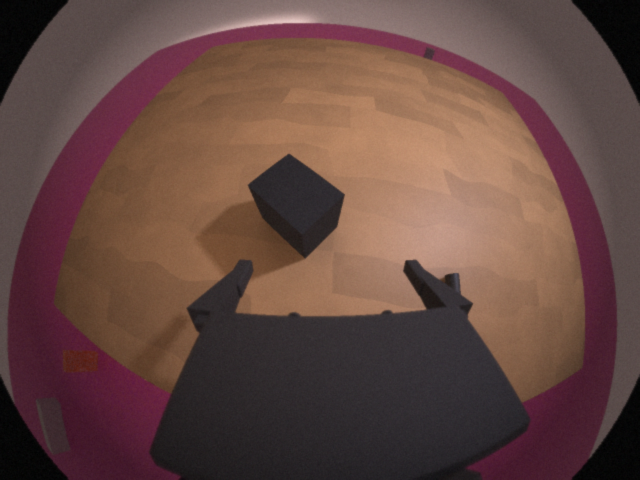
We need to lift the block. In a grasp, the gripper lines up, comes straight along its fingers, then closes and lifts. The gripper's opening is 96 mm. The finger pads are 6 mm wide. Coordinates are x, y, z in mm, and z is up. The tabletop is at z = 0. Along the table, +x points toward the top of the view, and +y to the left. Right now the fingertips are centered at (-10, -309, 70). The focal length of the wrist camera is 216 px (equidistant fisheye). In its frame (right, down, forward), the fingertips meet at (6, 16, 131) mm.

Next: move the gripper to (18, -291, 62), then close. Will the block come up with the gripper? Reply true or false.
false
